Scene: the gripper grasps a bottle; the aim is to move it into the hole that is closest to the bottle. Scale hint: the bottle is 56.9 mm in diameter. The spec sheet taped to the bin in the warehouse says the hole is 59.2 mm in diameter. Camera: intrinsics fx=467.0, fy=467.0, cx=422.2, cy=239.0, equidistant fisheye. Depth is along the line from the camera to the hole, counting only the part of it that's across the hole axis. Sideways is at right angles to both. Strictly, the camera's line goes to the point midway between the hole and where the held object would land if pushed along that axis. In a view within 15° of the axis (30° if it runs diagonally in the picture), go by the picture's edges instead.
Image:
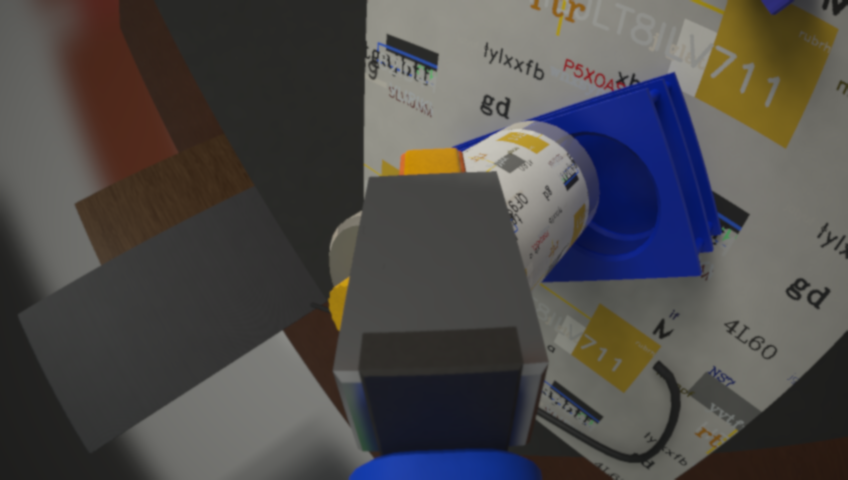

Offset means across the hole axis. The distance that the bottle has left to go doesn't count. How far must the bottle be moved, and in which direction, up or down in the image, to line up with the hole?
22 mm down

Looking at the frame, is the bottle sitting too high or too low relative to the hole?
Too high

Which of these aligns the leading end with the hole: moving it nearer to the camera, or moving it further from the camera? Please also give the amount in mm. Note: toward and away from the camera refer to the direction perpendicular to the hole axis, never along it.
nearer, 10 mm

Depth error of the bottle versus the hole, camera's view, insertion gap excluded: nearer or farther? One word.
farther

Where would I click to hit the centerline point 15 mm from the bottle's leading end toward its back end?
(526,194)

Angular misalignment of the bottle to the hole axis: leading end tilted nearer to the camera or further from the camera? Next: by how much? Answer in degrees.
further, 6.3 degrees

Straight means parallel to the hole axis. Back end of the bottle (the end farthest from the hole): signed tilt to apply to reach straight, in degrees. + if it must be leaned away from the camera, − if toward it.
6.3°

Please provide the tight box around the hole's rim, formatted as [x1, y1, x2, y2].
[540, 136, 656, 257]

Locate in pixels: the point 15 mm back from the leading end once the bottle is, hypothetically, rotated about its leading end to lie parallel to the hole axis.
(522,194)

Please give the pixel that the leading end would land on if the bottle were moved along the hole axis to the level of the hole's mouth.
(553,172)

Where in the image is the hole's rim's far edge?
(556,227)

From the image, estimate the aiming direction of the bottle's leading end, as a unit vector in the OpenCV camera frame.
[0.61, -0.45, 0.65]

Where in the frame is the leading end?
(540,181)

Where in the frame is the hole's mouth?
(595,199)

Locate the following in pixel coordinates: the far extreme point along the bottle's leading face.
(506,211)

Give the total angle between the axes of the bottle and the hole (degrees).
7.2 degrees
